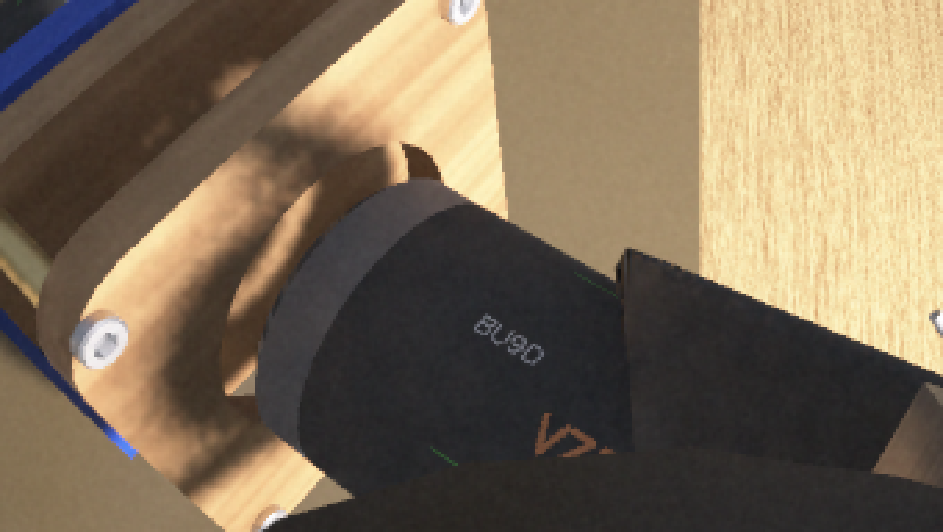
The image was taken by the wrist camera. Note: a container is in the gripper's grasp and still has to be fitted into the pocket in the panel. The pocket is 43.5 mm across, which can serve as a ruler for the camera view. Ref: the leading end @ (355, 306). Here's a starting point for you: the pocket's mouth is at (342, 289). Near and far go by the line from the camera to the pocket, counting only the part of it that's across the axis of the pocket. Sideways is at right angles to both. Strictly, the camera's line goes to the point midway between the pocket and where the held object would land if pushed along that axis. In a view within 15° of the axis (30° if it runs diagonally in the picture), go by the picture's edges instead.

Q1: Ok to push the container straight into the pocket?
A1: Yes. It's lined up and straight, so slide it straight in.
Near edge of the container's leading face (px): (296, 265)
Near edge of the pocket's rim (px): (267, 235)
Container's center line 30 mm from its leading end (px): (541, 428)
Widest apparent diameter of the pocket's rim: 321 px
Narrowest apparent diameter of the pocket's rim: 160 px
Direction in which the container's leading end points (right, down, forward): [-0.83, -0.41, 0.38]
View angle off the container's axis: 62°
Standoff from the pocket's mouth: 2.7 mm
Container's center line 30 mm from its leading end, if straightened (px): (541, 429)
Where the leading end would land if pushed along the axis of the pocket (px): (340, 296)
